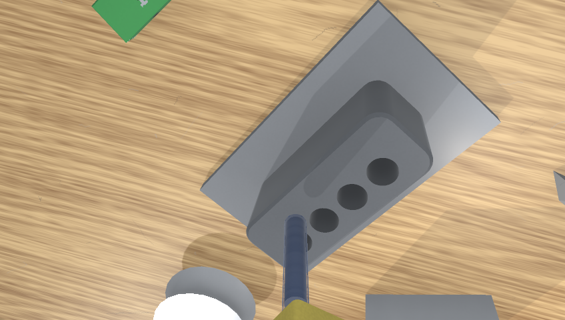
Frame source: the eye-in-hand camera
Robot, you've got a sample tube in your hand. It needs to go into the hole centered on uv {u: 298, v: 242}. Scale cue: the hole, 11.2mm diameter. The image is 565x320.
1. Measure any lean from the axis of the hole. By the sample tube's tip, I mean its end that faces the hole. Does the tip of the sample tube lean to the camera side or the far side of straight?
It leans to the camera side, by 4°.
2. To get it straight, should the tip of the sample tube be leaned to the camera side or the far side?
Lean it 4° to the far side.
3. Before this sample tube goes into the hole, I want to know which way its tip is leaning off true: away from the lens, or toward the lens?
Toward the lens
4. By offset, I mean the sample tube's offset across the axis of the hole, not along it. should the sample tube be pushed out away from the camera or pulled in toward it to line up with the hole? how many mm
pushed out away from the camera, 14.9 mm
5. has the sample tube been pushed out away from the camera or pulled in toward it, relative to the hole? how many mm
pulled in toward the camera, 14.9 mm
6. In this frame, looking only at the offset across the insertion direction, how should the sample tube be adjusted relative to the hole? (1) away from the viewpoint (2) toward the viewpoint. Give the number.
1
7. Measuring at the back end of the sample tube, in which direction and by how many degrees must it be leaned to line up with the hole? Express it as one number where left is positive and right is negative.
+8°
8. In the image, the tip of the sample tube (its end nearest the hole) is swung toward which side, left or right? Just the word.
left
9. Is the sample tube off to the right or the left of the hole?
It's off to the left.
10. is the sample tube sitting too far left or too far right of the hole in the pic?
too far left
